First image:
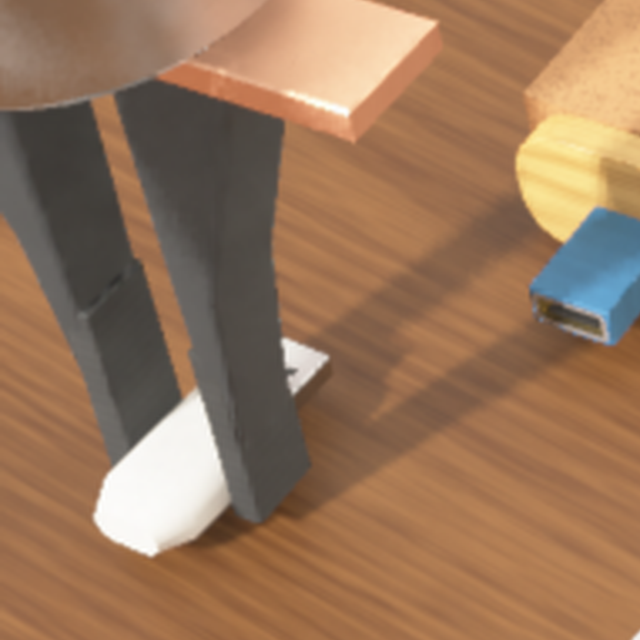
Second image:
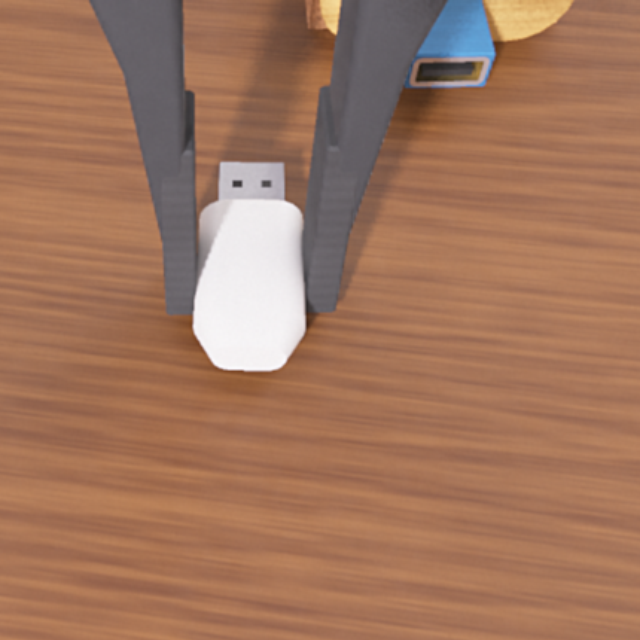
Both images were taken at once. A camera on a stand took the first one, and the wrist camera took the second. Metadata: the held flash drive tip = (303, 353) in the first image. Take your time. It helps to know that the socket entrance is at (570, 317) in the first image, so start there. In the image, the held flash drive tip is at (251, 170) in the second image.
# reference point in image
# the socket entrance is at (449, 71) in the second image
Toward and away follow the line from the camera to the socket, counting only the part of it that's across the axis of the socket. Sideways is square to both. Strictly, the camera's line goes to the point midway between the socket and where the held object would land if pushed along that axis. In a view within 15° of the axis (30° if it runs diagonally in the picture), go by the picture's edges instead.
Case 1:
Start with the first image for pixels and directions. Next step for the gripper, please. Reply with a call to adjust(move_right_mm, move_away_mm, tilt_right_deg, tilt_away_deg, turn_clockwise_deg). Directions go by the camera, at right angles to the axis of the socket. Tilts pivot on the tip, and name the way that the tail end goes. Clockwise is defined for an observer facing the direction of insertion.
adjust(30.0, -24.6, 3, 0, 1)
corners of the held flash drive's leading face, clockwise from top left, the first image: (272, 332), (329, 355), (334, 374), (277, 351)
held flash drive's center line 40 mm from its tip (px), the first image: (139, 519)
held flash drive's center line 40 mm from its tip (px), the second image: (248, 343)
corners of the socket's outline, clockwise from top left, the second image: (419, 62), (484, 60), (478, 80), (414, 82)
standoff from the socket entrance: 21 mm
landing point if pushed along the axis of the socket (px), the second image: (247, 91)
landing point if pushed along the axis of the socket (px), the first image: (379, 265)
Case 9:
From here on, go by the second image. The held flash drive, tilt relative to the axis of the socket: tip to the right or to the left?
right
